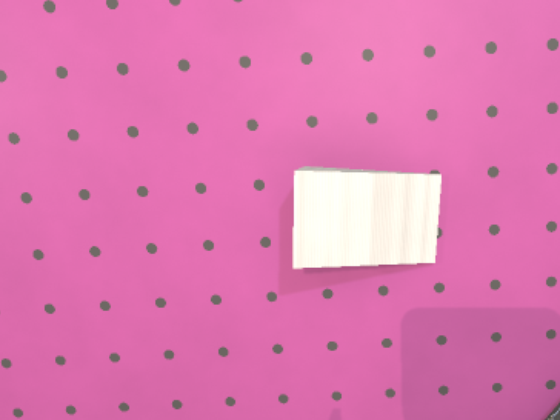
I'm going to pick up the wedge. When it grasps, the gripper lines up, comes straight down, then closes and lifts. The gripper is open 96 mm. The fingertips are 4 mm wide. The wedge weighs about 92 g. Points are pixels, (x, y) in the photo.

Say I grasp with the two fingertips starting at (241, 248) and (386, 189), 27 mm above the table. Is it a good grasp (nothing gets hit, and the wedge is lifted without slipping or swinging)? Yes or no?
No
